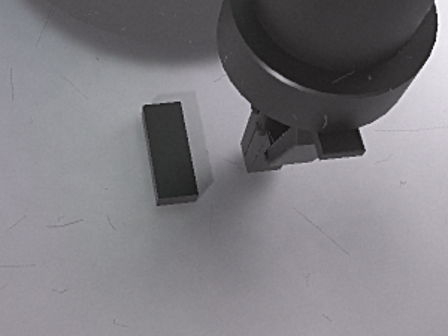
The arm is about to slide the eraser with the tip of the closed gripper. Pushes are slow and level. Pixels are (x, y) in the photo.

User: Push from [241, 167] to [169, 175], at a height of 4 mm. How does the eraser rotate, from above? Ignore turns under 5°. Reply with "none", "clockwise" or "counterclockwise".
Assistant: clockwise

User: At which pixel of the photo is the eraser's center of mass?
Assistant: [168, 152]

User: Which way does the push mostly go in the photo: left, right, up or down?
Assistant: left
